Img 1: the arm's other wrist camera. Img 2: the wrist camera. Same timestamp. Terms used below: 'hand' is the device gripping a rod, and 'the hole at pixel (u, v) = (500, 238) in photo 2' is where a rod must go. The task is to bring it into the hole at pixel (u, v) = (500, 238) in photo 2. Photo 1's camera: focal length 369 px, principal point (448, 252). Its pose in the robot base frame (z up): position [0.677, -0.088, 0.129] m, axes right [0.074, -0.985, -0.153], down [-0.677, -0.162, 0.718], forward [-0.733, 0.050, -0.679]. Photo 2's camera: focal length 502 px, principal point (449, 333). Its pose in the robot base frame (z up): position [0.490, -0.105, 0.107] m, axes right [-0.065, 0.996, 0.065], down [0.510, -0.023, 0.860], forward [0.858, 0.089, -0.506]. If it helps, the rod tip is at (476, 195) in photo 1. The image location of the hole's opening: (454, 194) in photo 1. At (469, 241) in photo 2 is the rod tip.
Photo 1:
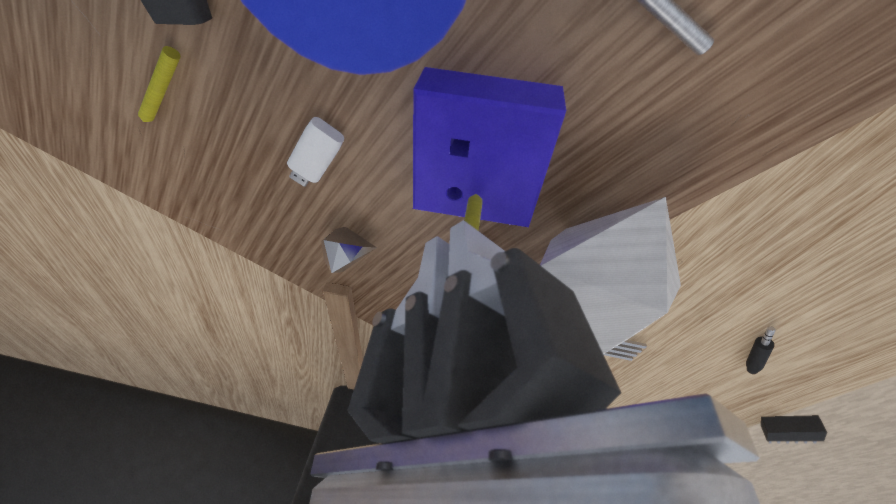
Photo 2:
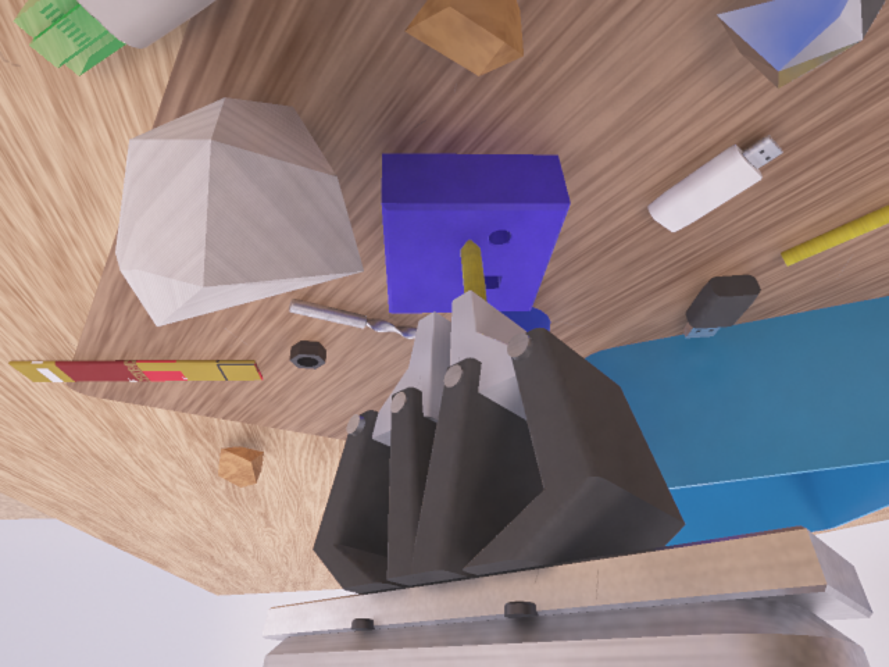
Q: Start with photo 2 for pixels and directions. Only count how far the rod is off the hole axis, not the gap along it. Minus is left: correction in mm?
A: 8.1 mm
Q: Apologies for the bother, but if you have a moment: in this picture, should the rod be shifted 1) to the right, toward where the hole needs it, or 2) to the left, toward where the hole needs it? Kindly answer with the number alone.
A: 1
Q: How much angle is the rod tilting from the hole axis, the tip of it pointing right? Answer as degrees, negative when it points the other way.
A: 0
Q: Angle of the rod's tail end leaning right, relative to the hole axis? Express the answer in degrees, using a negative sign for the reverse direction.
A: 0
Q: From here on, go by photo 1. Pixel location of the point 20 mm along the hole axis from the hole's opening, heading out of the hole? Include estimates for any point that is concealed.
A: (446, 230)
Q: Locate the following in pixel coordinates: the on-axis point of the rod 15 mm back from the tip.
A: (471, 222)
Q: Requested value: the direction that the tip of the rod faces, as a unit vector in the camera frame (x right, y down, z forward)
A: [0.15, -0.72, 0.68]
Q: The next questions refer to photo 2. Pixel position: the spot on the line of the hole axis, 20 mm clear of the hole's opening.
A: (509, 300)
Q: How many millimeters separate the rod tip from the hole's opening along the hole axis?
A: 0.1 mm
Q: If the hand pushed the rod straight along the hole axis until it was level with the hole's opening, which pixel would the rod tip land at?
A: (469, 241)
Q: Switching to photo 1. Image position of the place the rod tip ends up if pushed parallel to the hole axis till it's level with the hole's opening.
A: (476, 195)
